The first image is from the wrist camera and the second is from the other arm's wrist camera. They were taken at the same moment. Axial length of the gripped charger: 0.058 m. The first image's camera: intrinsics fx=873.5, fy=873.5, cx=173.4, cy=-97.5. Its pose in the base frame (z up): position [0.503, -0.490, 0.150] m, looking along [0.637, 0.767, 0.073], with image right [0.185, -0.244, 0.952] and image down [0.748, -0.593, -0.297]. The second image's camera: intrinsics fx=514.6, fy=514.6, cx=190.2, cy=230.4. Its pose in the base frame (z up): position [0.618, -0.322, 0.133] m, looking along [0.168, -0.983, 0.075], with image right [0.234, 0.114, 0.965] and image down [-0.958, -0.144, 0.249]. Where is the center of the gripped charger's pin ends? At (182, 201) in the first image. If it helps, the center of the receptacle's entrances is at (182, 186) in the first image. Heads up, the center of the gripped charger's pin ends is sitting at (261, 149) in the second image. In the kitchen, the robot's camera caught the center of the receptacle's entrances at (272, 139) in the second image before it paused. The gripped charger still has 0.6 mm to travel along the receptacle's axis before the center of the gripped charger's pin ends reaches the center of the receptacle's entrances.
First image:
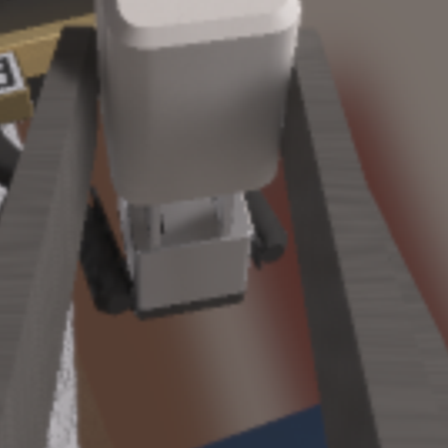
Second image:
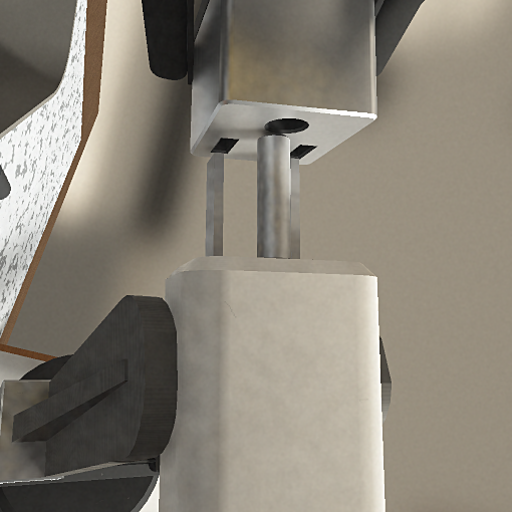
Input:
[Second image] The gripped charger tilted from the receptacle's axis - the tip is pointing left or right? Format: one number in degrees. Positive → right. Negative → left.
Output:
-0.5

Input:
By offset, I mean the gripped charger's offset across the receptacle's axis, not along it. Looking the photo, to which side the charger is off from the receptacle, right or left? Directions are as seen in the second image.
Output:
Left

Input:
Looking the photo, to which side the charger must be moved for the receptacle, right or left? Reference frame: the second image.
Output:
Right

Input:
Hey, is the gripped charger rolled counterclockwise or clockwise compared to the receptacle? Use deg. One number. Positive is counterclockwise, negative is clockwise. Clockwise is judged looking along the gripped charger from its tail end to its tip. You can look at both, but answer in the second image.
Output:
0.1

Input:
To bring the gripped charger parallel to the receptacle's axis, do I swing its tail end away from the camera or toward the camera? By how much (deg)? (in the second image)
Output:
0.4° away

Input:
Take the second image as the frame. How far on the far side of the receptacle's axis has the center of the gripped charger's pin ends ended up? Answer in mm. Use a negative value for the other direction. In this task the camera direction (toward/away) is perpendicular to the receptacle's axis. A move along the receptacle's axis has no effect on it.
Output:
3.2
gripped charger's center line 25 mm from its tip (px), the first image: (186, 112)
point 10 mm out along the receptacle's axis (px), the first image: (183, 153)
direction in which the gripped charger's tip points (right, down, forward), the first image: [-0.02, 0.80, 0.60]
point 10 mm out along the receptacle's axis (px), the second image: (272, 203)
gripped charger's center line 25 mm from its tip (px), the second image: (261, 309)
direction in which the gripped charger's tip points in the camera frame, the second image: [0.02, -0.99, 0.16]
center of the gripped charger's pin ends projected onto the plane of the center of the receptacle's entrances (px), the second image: (261, 146)
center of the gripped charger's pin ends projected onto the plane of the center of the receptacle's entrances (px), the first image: (182, 203)
